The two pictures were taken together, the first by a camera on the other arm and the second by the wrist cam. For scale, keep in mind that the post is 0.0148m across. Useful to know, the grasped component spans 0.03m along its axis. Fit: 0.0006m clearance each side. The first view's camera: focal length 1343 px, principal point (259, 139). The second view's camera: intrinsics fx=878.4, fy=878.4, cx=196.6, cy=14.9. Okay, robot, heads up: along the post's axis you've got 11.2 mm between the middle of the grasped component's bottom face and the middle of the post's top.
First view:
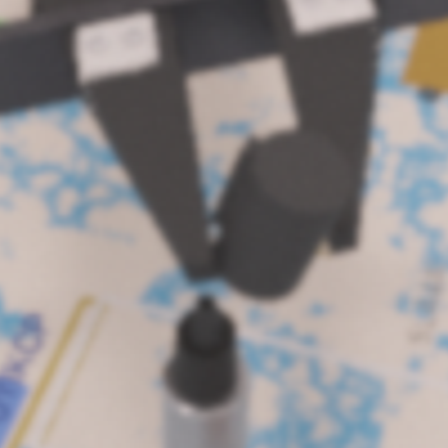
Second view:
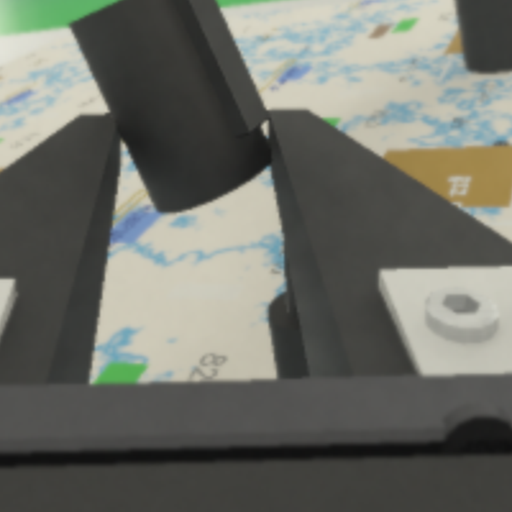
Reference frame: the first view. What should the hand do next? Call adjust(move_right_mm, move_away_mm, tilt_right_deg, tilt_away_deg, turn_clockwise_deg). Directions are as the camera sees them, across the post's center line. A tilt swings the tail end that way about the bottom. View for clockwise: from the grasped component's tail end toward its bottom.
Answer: adjust(-10.1, -1.5, -14, 4, 0)
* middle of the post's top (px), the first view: (206, 301)
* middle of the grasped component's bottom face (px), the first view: (258, 261)
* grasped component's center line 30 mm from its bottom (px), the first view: (303, 170)
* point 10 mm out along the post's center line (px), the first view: (206, 270)
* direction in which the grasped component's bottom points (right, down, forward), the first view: [-0.27, 0.62, 0.74]
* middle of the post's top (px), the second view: (297, 240)
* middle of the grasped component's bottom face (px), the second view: (215, 182)
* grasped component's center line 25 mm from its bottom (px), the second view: (143, 28)
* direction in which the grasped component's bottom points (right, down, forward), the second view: [0.42, 0.91, 0.05]
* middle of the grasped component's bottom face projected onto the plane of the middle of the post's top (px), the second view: (230, 253)
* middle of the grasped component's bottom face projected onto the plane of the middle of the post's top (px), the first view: (256, 296)
